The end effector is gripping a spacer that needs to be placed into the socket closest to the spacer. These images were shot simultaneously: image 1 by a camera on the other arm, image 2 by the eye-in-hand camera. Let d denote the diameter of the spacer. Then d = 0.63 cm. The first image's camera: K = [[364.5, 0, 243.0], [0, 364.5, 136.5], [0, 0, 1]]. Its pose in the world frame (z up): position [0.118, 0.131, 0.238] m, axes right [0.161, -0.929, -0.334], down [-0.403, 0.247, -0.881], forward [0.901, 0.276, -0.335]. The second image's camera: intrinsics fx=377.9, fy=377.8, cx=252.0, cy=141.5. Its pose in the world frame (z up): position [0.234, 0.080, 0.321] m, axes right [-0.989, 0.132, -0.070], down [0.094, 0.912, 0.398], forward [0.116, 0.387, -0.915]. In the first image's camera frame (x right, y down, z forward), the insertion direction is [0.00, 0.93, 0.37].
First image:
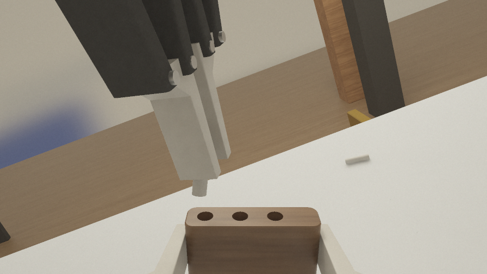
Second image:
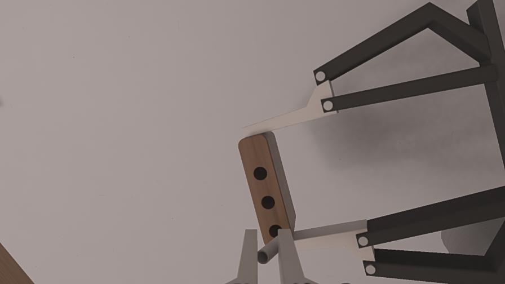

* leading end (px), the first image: (199, 194)
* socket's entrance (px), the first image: (205, 216)
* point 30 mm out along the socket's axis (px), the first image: (202, 155)
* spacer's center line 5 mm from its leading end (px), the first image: (200, 183)
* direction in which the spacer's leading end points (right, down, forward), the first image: [-0.10, 0.98, 0.15]
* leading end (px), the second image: (280, 241)
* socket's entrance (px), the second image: (275, 231)
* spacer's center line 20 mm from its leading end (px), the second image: (265, 254)
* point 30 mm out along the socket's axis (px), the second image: (269, 252)
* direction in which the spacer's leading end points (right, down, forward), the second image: [0.39, -0.03, 0.92]
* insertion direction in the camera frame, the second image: [0.15, -0.08, 0.99]
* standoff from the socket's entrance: 1.30 cm
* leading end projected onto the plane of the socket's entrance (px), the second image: (282, 233)
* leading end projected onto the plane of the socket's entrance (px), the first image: (200, 219)
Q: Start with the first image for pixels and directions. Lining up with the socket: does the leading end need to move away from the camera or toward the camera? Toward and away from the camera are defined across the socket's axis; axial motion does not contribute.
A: away
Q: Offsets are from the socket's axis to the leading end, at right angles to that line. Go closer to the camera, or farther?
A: Farther.
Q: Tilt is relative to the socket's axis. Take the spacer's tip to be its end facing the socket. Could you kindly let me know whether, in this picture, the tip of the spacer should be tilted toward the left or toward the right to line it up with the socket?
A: The tip should be tilted toward the right.
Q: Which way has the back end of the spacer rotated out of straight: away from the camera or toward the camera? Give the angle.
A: Away from the camera, 12°
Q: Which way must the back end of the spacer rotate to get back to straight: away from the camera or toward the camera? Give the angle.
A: Toward the camera, 12°
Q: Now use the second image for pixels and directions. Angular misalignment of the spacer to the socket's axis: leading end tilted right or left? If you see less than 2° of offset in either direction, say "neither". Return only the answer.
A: right
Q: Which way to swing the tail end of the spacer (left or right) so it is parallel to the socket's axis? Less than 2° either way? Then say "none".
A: right
